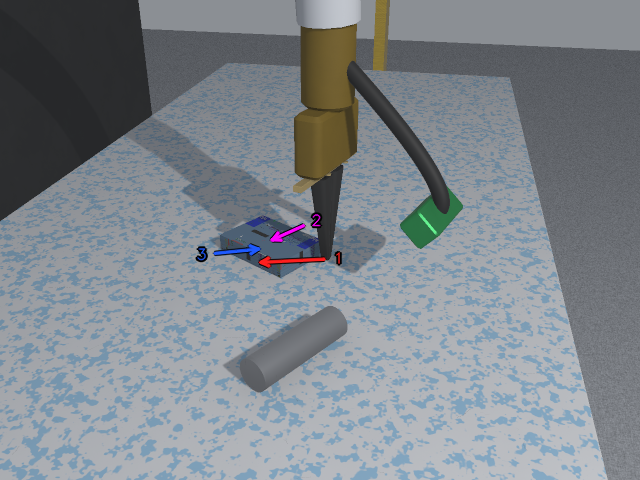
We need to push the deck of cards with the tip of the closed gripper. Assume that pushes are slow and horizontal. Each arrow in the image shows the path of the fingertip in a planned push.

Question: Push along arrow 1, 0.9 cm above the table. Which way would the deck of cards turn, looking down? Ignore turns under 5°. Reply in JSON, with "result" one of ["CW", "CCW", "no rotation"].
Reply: {"result": "CW"}
